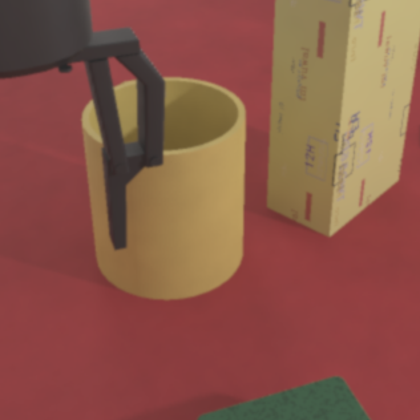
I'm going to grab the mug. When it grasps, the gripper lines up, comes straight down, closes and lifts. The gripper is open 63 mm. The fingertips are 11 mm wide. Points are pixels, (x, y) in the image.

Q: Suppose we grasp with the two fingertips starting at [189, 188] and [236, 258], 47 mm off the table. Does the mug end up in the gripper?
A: Yes
